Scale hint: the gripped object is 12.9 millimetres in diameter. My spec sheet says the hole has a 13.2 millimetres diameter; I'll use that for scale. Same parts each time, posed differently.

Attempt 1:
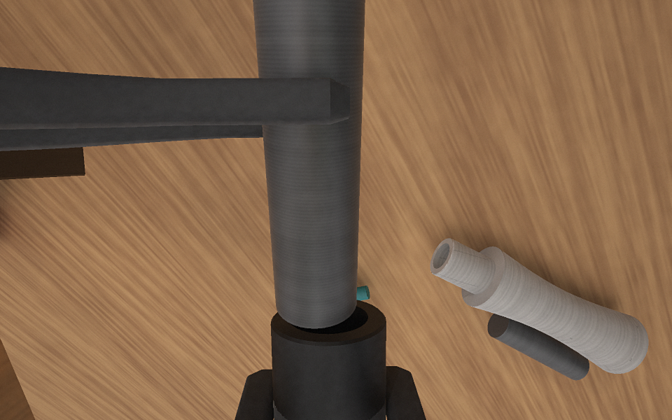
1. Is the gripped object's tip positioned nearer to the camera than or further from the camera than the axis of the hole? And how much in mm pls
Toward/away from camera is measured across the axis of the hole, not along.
nearer, 2.1 mm
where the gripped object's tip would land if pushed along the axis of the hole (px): x=316, y=322

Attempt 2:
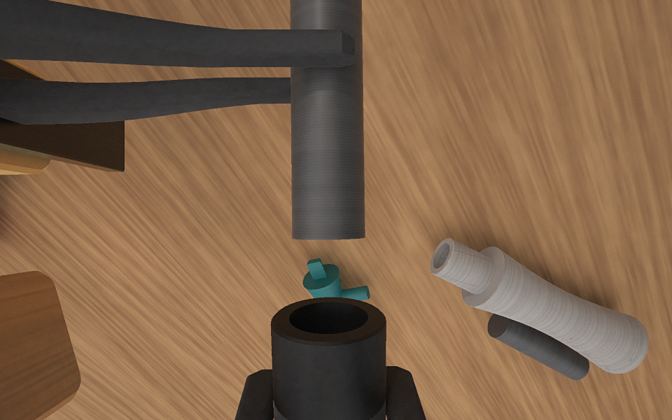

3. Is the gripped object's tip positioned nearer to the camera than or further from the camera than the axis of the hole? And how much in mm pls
further, 4.9 mm
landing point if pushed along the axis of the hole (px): x=329, y=305

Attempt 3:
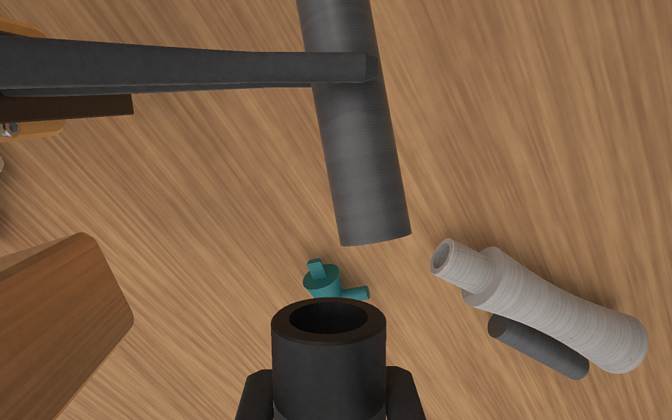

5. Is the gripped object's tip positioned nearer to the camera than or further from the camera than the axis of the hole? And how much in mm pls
further, 6.2 mm
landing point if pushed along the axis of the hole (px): x=375, y=302

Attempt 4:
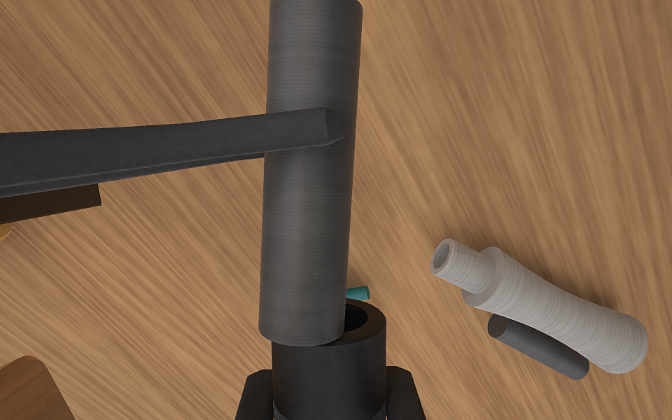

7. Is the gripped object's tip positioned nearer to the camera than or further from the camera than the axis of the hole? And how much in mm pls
nearer, 5.7 mm
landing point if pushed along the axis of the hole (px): x=301, y=332

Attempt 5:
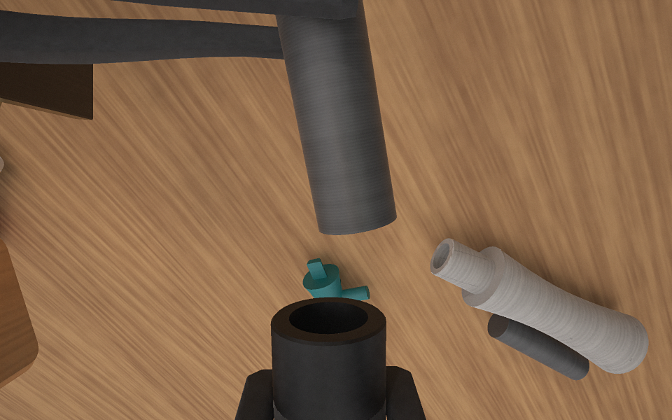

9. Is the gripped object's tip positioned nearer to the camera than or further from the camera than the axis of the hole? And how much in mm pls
further, 0.4 mm
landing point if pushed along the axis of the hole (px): x=358, y=315
